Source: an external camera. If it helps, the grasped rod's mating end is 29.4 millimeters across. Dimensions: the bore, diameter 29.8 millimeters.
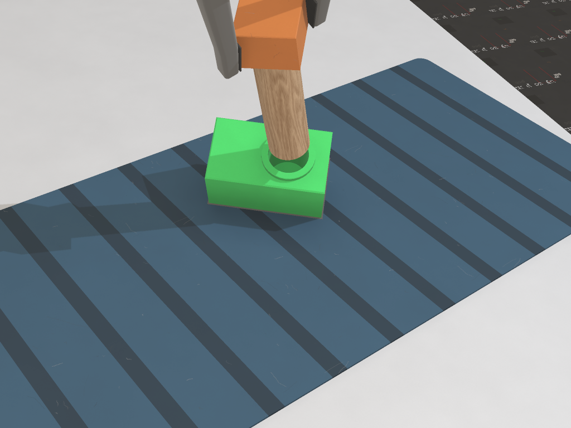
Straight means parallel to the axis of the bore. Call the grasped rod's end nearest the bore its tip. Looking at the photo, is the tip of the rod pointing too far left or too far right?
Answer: It's pointing too far right.

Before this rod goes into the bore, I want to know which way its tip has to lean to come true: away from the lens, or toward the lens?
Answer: Away from the lens

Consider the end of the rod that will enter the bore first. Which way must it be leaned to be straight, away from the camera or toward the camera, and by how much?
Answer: Away from the camera, 10°

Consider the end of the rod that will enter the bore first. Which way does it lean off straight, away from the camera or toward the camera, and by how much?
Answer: Toward the camera, 10°
